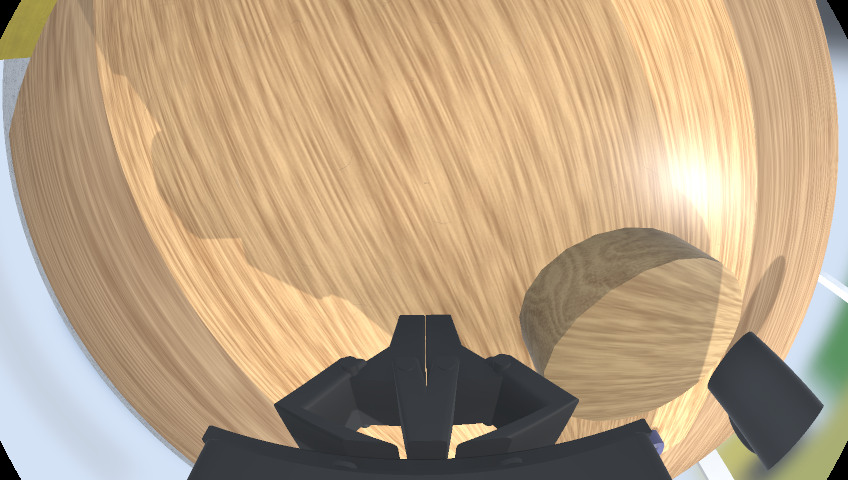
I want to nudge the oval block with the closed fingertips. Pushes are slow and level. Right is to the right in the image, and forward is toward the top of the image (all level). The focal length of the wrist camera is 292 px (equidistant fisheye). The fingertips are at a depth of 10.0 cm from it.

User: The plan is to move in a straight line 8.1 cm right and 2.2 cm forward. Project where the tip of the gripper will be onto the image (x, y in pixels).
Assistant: (632, 279)

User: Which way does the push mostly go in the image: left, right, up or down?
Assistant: right

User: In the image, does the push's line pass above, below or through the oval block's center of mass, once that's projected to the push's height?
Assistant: Above it

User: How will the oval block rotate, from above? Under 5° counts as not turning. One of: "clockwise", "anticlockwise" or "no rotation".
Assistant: clockwise
